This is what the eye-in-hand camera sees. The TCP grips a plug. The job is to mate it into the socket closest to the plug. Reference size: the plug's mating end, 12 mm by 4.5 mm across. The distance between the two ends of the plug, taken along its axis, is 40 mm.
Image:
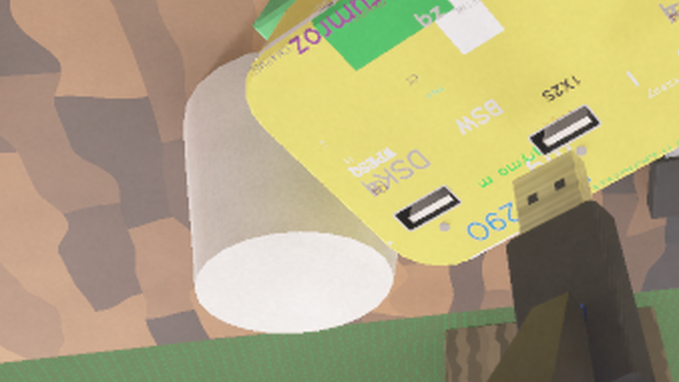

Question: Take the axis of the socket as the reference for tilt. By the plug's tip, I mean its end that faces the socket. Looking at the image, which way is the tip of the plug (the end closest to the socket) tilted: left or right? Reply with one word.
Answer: left

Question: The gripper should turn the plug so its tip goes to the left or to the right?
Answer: So the tip goes to the right.

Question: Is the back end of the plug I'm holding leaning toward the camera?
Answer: No.

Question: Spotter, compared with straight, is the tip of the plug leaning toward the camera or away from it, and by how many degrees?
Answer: Toward the camera, 12°

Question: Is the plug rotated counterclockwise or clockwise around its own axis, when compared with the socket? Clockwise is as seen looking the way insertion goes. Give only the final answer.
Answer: Clockwise

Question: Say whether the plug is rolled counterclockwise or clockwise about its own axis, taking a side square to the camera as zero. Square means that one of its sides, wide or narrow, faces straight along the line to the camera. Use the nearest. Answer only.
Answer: Counterclockwise

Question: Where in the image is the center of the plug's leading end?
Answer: [547, 170]

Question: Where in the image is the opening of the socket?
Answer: [564, 130]

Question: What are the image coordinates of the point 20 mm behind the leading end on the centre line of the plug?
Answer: [568, 273]

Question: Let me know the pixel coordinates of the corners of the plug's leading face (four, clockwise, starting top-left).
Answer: [511, 180], [571, 148], [584, 161], [525, 192]

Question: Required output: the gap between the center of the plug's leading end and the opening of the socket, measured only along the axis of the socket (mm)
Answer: 9.4 mm

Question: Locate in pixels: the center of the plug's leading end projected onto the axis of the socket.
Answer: [563, 163]

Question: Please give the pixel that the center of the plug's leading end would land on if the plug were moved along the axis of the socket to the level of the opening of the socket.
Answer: [549, 137]

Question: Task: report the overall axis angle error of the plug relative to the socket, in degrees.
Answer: 17°
